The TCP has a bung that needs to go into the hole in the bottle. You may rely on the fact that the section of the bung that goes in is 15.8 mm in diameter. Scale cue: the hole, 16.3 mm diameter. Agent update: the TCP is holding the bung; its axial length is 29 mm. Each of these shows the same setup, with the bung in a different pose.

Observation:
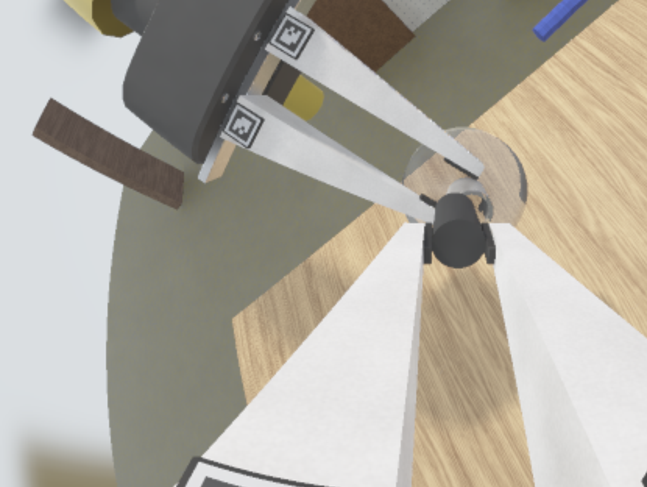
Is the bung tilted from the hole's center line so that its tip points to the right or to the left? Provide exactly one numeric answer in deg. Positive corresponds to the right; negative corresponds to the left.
0.2
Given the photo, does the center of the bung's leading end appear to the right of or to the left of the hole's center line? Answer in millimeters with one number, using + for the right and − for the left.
-8.7
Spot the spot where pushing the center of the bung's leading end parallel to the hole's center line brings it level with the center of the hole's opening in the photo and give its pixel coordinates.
(451, 193)
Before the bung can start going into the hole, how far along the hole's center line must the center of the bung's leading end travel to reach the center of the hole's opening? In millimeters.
28.7 mm

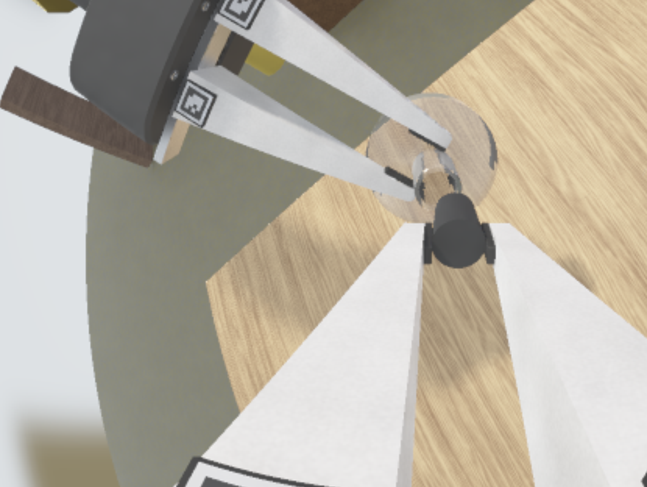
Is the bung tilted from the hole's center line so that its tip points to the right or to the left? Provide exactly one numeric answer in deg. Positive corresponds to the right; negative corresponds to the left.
3.8
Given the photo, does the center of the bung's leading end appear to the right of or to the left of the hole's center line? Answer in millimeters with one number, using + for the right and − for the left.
4.1
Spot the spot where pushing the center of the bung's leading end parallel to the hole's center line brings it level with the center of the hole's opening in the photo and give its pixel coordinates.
(448, 189)
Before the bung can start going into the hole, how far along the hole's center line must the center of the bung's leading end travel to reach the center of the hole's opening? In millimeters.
22.6 mm

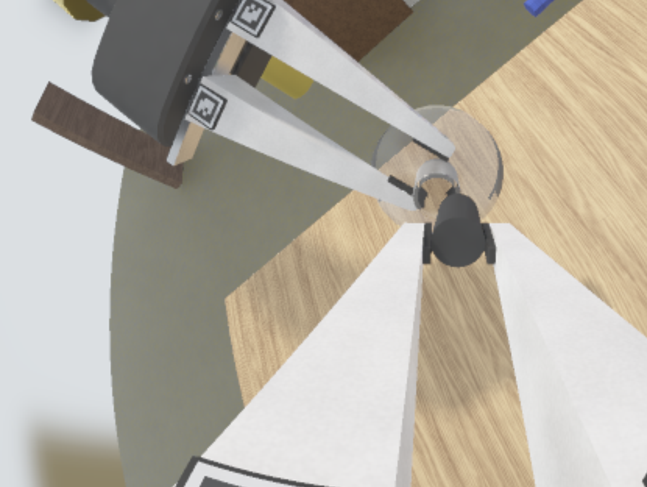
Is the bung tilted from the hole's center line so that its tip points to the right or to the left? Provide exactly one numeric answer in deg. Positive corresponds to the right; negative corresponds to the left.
3.0
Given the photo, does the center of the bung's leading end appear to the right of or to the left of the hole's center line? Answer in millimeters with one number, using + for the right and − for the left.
7.9
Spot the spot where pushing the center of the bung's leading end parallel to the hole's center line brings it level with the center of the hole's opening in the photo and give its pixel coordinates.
(455, 196)
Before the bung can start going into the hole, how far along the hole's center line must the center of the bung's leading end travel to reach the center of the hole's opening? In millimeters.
20.7 mm

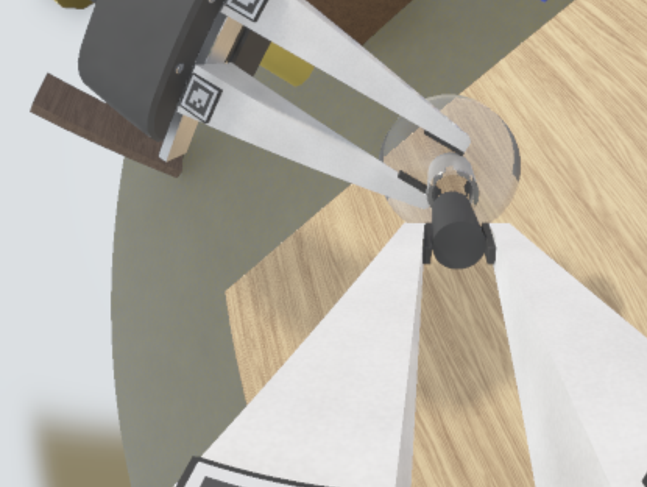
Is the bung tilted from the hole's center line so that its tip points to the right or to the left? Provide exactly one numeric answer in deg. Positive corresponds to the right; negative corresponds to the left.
-2.4
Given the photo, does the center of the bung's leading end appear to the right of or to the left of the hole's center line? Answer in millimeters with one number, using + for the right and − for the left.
-1.0
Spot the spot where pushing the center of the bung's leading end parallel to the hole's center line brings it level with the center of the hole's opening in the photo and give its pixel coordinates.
(451, 202)
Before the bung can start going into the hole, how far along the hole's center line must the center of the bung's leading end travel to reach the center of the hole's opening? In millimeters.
7.4 mm
